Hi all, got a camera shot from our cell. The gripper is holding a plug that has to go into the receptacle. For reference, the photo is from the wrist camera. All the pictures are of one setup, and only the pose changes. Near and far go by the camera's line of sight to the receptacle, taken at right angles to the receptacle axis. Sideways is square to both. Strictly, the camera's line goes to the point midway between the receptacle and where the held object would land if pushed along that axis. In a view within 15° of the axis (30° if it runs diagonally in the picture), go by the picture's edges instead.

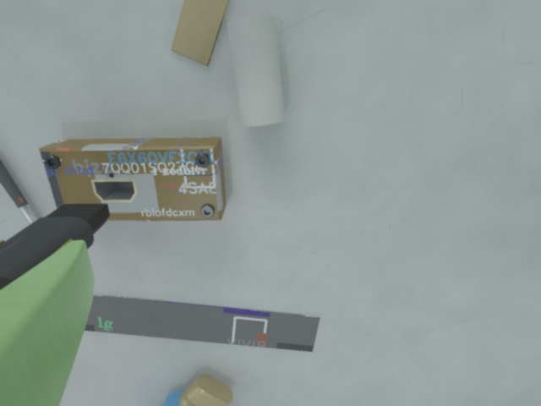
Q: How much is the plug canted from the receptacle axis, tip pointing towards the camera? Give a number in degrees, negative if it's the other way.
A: 0
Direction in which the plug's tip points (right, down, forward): [0.01, -0.40, 0.92]

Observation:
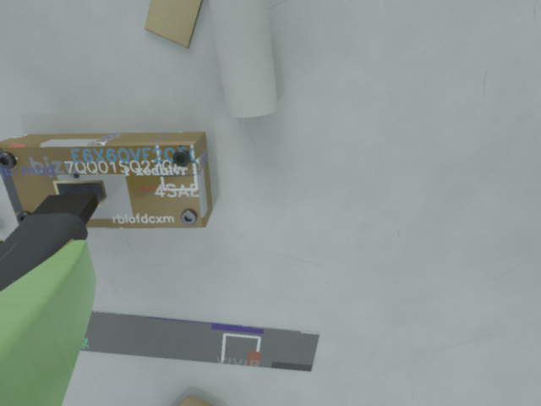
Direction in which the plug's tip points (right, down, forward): [-0.08, -0.54, 0.84]

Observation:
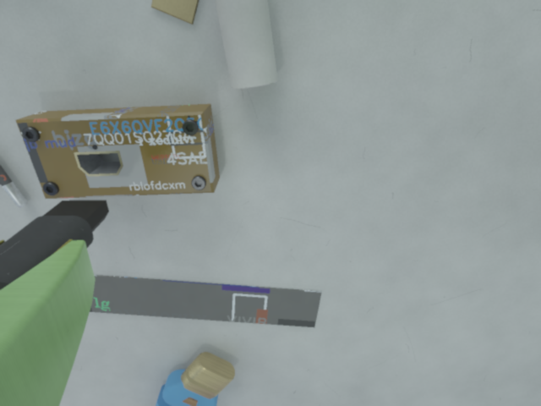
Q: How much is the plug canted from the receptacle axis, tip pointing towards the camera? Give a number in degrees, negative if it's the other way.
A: 0
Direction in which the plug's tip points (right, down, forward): [0.01, -0.45, 0.89]
